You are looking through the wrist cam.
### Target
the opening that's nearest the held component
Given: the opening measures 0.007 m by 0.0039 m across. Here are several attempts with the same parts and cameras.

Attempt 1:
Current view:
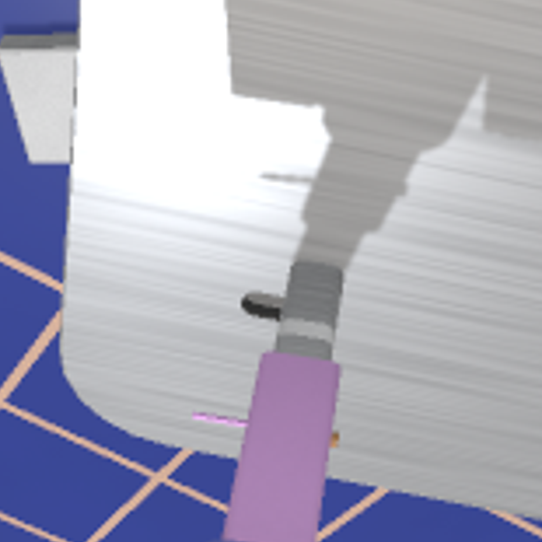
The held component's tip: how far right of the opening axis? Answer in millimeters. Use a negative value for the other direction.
5.3

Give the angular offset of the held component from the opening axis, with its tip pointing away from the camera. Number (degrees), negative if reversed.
1

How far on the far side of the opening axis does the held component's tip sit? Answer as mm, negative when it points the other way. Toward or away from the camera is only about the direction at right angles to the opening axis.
-7.9

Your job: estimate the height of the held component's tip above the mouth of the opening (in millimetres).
0.9 mm

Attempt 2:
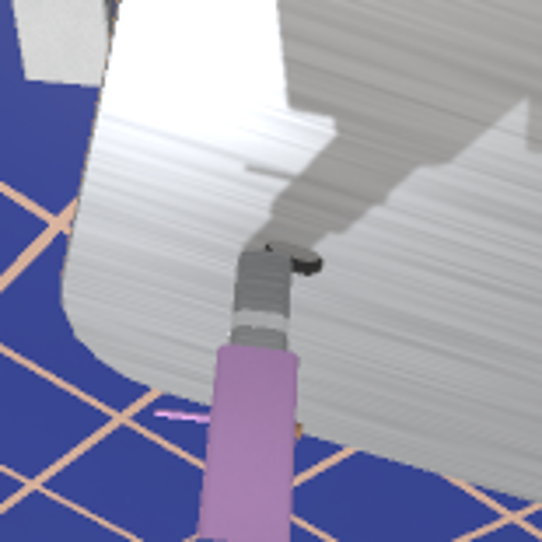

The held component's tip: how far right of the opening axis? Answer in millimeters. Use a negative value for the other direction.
-3.3

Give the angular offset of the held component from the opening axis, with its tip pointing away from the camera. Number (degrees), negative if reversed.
2

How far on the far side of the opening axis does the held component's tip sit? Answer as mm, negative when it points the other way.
0.9

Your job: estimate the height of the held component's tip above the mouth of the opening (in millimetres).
0.5 mm

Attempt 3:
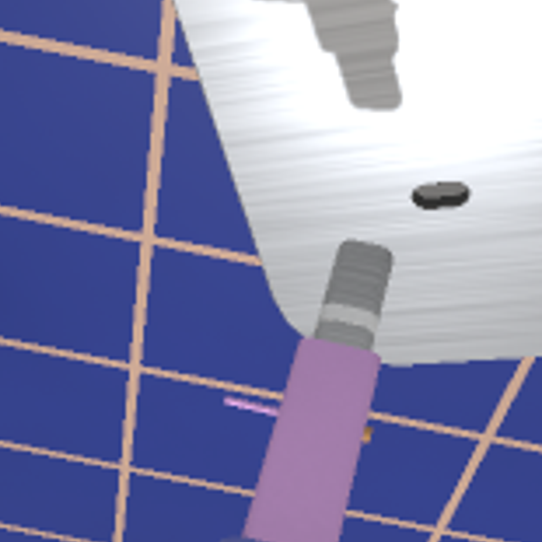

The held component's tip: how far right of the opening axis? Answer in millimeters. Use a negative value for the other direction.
-8.6

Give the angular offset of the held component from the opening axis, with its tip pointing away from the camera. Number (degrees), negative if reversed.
-2

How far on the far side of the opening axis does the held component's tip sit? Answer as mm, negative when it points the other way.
-5.8

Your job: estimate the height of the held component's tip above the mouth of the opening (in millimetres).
17.8 mm

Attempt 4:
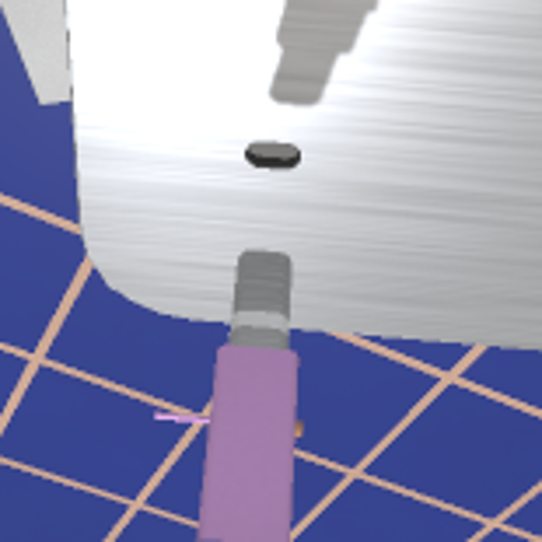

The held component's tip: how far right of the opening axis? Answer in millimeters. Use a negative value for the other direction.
0.0

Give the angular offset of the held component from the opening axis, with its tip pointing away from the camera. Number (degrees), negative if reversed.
0

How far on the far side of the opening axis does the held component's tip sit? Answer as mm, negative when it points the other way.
0.0

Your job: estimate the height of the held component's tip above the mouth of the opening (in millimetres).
20.7 mm

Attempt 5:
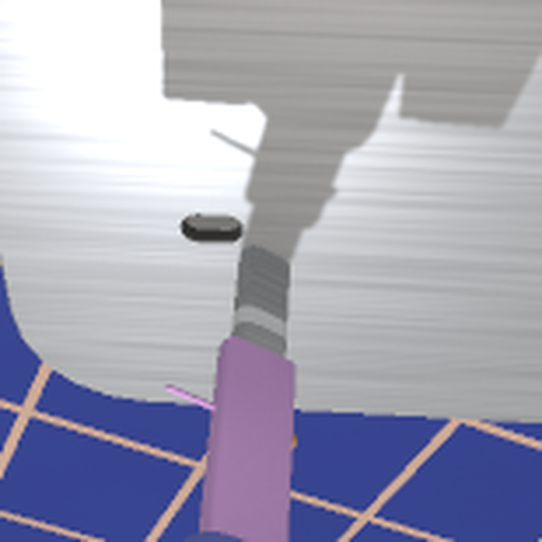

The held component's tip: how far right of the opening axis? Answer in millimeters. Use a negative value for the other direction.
6.7

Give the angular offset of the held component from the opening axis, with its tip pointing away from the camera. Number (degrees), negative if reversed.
0

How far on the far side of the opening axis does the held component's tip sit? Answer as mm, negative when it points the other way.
3.4

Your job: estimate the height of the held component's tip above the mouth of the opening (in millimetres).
1.0 mm

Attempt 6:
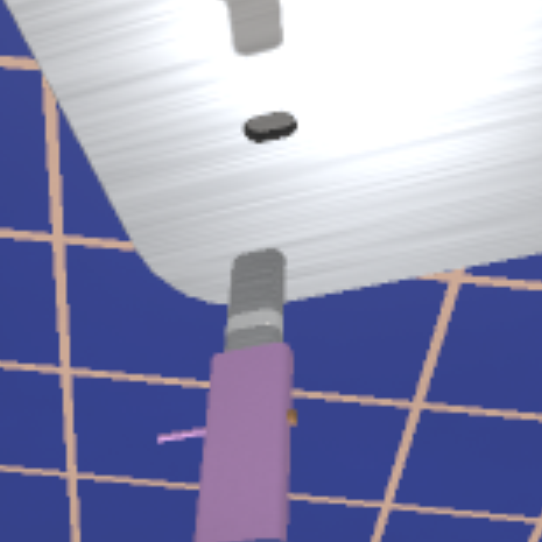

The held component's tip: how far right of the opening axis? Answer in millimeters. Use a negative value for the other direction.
-0.1

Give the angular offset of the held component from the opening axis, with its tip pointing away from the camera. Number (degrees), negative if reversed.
0

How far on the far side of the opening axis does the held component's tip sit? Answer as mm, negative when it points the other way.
0.1

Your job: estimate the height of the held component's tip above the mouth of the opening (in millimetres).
26.9 mm
